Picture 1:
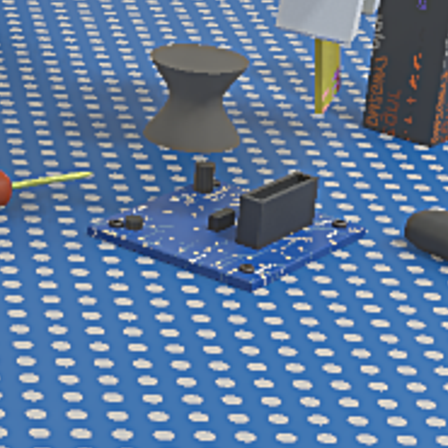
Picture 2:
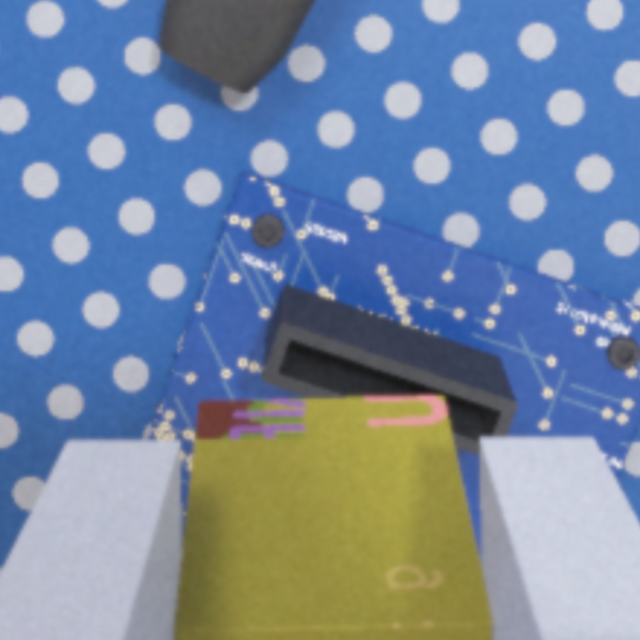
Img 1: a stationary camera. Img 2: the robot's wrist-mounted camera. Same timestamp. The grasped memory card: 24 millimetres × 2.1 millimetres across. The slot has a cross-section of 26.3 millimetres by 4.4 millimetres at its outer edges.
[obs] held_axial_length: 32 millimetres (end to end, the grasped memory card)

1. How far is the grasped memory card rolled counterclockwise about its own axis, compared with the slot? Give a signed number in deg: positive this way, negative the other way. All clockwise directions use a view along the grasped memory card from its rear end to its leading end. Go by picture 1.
20
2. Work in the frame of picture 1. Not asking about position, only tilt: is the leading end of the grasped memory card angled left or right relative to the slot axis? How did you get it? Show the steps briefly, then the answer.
Leading end at (327, 101)
10 mm back along its center line: (327, 65)
If it were straight, that would be at (332, 66)
The difference has a component of 4.7 px left
At about 3.71 px/mm, that's 4.7 / 3.71 = 1.3 mm
Its rear end leans asin(1.3 / 10) = 7° that way, so its leading end points right
=> Right
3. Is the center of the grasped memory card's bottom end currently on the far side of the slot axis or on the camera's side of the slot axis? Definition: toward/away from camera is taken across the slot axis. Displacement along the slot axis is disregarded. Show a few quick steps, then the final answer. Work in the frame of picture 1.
Picture 1: leading end at (327, 101), slot at (280, 186)
Picture 2: leading end at (321, 406), slot at (389, 392)
Let g be the gap along the axis, d the offset away from picture 1's camera, and s the offset to the right in picture 1
s ≈ 10.0 mm
In picture 1 it looks 24.5 mm out along the axis: 0.94 g + 0.34 d = 24.5
In picture 2 it looks -6.9 mm across the axis (right is positive): -1.0 d - 0.03 s = -6.9
Solving: g = 23.7 mm, d = 6.6 mm
=> Far side
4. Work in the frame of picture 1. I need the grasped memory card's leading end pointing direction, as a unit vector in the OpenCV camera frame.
[0.04, 0.93, 0.38]
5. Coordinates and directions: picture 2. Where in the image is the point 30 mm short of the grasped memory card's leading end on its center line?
(333, 620)
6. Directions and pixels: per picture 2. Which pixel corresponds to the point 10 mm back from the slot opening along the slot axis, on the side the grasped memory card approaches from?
(395, 430)
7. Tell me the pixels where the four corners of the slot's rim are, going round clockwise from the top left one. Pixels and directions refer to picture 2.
(290, 339), (501, 411), (489, 445), (277, 373)
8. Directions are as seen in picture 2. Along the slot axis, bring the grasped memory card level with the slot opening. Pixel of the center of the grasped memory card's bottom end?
(319, 320)
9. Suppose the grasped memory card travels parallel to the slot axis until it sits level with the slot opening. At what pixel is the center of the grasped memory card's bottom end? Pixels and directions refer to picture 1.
(317, 182)
